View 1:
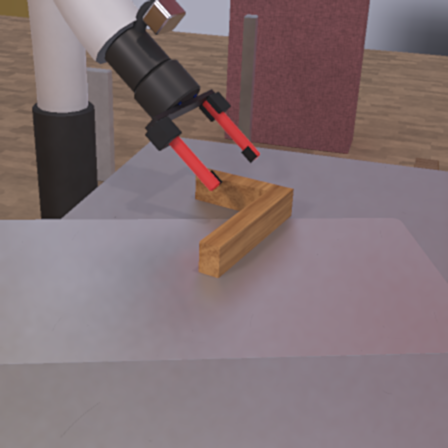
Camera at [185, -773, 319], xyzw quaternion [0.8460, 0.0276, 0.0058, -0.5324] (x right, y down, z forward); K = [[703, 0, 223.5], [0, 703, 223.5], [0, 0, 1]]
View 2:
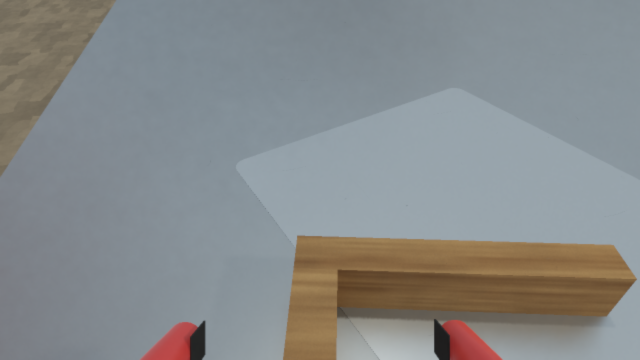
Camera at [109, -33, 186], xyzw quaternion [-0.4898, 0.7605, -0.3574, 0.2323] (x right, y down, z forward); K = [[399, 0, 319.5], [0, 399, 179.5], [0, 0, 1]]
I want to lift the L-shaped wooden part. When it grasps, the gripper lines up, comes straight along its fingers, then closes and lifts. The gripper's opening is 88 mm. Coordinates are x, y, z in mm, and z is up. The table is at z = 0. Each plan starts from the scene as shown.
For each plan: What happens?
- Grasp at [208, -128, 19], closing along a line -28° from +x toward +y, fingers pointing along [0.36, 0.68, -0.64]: It's held firmly, and lifts cleanly.
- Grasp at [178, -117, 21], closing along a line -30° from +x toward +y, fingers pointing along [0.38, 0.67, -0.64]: It's held firmly, and lifts cleanly.
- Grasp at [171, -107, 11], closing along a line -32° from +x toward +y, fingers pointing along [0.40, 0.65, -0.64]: A finger hits the L-shaped wooden part on the way in.
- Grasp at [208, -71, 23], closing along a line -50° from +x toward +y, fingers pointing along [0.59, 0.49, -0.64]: A finger hits the L-shaped wooden part on the way in.
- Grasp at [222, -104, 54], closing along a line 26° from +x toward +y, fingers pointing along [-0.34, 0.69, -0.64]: The fingers miss it, and close on air.
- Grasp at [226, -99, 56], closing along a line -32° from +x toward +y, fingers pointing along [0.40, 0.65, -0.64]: The fingers miss it, and close on air.
